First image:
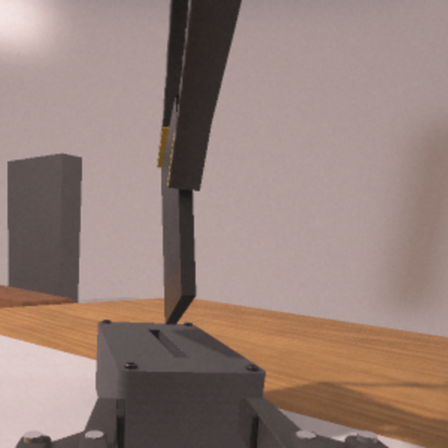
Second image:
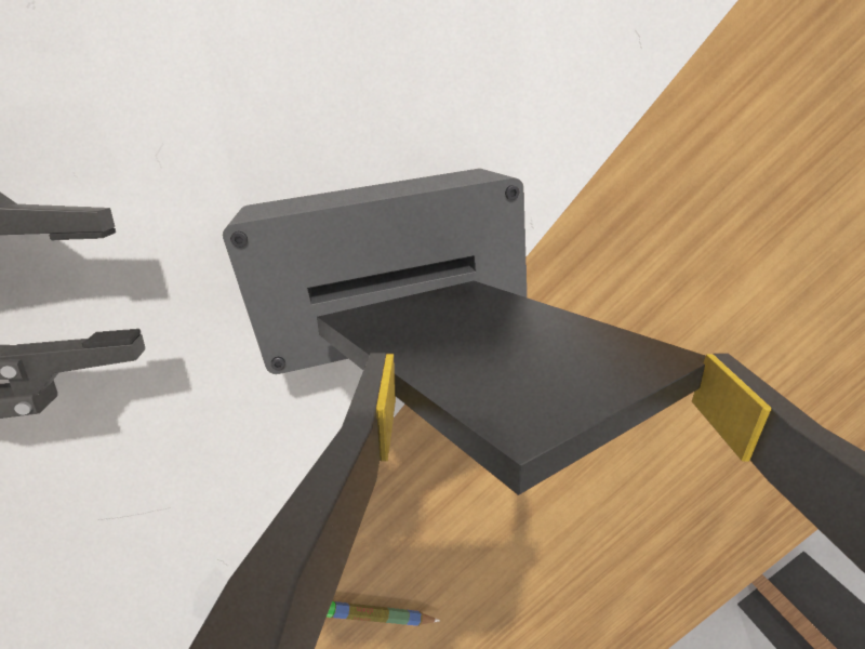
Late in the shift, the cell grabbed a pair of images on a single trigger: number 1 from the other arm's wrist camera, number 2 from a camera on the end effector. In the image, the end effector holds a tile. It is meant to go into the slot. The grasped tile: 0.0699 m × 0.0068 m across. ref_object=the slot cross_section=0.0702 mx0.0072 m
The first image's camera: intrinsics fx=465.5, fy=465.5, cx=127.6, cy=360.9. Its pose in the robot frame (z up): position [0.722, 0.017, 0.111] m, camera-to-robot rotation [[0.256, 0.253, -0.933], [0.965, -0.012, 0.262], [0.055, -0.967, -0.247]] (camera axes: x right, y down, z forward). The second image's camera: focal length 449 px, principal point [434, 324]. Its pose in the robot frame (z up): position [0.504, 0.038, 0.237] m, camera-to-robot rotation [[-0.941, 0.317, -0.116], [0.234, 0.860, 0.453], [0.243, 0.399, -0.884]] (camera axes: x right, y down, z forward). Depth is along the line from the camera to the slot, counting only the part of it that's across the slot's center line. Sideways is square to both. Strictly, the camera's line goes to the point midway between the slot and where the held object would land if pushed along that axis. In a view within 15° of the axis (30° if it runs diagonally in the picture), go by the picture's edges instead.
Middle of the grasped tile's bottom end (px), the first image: [178, 312]
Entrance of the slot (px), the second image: [394, 279]
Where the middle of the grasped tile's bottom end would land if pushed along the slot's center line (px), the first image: [176, 341]
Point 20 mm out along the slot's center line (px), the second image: [403, 296]
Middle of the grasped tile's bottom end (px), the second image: [403, 304]
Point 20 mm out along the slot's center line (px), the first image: [169, 304]

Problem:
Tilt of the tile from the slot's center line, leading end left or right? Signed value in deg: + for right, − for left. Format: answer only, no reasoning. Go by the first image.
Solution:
6
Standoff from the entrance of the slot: 16 mm
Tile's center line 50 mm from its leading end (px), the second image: [488, 345]

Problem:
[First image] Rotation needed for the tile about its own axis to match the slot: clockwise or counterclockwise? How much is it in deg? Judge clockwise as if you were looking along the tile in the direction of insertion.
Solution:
Counterclockwise, 7°
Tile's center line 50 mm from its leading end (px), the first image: [175, 221]

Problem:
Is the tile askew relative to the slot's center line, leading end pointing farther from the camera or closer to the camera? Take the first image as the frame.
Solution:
Closer

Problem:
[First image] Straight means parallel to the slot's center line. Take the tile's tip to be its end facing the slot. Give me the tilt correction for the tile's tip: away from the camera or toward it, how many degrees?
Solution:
Away from the camera, 20°
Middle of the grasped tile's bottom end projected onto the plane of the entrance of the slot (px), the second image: [396, 291]

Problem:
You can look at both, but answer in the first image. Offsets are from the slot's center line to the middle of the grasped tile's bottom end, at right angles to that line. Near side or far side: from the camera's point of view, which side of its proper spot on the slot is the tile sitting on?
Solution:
Far side

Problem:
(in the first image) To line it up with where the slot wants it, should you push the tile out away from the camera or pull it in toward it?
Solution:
Pull in
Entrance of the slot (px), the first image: [166, 341]
